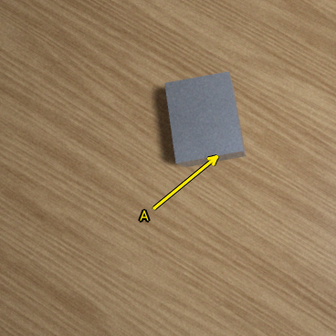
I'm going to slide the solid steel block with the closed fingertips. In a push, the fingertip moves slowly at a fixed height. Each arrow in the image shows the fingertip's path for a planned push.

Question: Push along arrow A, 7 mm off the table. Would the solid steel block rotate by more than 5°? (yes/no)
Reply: yes
